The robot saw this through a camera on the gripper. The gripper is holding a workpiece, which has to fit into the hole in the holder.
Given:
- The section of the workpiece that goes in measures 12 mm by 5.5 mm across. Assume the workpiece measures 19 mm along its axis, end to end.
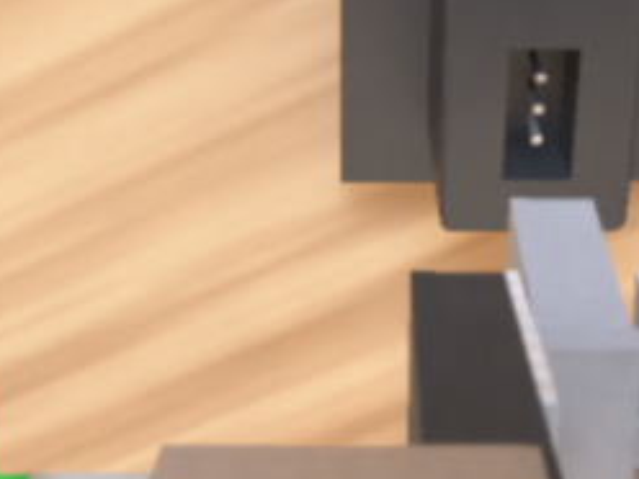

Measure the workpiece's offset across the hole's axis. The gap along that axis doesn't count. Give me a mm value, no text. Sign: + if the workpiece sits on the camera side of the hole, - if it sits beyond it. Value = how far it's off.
1.0
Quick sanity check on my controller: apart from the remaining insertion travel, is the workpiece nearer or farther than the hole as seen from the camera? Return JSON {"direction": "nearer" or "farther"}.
{"direction": "nearer"}
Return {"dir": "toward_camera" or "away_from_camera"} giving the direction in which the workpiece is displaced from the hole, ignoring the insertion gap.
{"dir": "toward_camera"}
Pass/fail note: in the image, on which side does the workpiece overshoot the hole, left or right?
Left
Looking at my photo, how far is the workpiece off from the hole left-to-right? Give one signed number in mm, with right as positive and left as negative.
-3.1 mm
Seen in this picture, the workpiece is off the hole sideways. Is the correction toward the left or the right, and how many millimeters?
Toward the right, 3.1 mm
